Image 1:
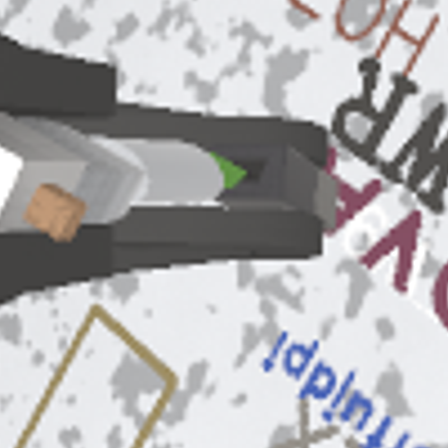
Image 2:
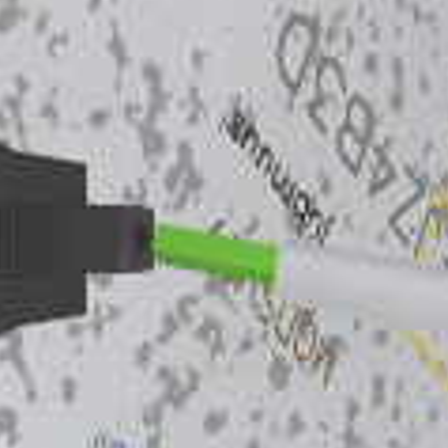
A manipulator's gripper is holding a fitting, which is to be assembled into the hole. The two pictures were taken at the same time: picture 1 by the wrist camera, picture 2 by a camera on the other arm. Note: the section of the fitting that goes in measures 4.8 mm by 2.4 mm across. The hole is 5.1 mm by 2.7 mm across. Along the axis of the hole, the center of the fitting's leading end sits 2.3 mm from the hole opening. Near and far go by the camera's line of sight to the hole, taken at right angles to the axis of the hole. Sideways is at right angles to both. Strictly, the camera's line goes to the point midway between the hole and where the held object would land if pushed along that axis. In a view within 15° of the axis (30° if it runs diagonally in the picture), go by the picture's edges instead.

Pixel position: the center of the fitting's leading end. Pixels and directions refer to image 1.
(225, 171)
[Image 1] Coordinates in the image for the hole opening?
(246, 170)
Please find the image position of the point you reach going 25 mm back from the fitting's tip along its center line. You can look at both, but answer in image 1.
(149, 171)
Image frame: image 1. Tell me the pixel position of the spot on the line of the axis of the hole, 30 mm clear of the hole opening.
(152, 113)
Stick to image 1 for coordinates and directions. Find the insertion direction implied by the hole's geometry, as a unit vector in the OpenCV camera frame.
[0.37, 0.16, 0.92]
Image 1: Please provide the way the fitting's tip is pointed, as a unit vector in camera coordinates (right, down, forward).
[0.35, -0.03, 0.94]
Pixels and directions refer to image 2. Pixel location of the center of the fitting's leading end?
(158, 245)
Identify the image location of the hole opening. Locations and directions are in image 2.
(141, 239)
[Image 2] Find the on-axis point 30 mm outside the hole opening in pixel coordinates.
(442, 239)
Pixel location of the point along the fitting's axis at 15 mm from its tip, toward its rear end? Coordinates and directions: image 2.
(306, 274)
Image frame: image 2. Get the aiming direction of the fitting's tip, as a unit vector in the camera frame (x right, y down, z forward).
[-0.93, -0.18, 0.33]
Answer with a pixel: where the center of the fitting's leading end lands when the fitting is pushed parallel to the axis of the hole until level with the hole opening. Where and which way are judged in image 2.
(135, 245)
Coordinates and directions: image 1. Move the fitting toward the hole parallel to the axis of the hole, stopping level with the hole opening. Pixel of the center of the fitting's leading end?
(231, 175)
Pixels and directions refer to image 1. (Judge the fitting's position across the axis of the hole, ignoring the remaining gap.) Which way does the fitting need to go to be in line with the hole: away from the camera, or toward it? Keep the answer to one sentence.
It needs to go toward the camera.
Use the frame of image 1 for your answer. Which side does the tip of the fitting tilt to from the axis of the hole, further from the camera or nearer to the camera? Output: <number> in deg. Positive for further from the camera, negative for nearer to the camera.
6
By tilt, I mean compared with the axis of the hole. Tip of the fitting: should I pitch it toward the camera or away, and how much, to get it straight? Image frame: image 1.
Toward, 6°
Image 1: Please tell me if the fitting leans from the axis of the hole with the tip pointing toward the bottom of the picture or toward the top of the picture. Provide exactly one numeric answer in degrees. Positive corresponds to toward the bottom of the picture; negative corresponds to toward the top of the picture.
-9
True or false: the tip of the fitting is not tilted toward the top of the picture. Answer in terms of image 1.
False
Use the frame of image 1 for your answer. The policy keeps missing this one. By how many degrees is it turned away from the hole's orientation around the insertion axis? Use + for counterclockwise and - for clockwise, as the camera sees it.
-28°
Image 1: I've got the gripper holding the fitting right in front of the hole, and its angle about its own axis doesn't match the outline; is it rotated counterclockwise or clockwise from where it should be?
It's rotated 28° clockwise from where it should be.
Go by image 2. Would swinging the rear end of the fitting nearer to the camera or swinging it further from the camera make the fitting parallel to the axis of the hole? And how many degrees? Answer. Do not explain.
1° nearer
